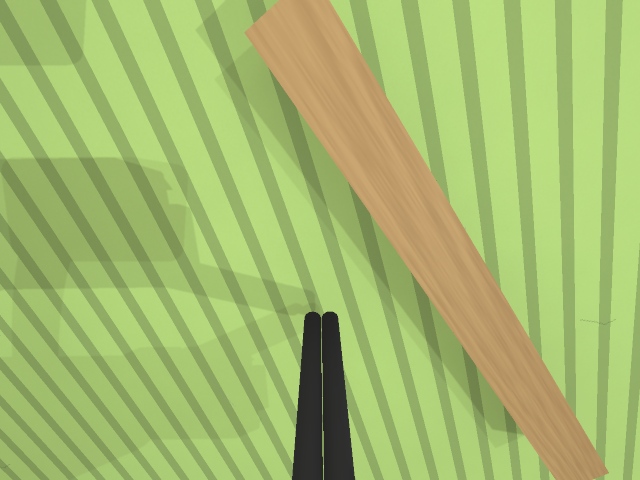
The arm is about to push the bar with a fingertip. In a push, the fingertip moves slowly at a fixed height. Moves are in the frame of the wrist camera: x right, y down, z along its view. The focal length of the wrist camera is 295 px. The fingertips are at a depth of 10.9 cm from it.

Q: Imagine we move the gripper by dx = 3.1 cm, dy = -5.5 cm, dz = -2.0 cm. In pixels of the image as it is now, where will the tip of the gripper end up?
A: (426, 159)

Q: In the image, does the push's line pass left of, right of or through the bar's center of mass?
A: Left of it

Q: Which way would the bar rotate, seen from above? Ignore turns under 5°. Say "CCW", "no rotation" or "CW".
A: CW

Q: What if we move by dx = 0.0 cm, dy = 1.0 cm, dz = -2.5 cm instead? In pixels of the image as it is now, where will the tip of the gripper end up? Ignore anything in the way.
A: (321, 381)

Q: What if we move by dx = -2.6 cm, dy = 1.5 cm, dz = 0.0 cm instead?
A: (249, 363)

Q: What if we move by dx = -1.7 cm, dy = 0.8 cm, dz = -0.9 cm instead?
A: (271, 353)
